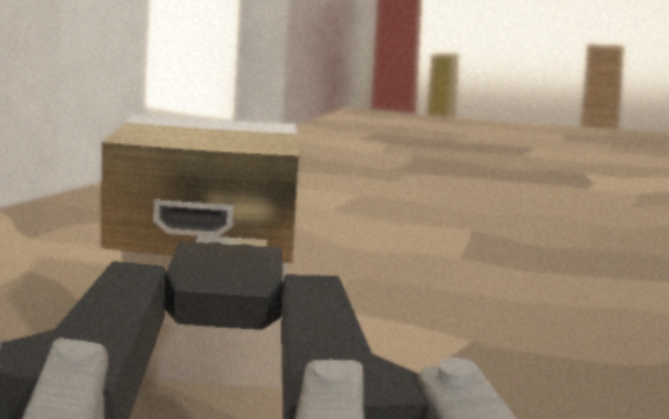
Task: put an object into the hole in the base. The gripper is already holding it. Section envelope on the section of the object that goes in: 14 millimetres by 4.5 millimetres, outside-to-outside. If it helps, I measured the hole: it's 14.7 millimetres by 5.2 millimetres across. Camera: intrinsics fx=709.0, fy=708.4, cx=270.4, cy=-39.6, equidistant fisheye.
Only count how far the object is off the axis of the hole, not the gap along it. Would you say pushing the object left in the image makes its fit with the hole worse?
No
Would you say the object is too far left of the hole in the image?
No
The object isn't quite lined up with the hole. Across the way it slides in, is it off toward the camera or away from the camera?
away
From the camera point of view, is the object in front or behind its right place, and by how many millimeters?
Behind, 1.2 mm
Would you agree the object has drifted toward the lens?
No
